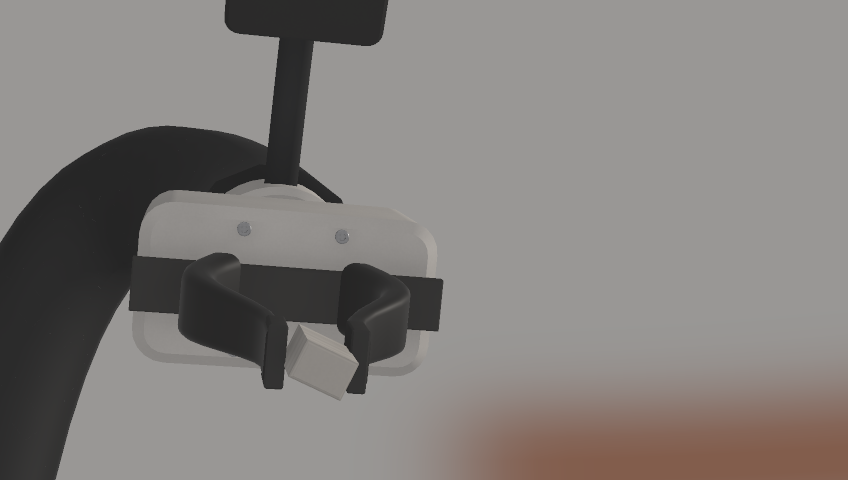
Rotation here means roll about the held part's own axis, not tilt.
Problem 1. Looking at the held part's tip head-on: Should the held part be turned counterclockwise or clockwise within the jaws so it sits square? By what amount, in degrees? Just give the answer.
counterclockwise, 22°
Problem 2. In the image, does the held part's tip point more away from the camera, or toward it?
toward
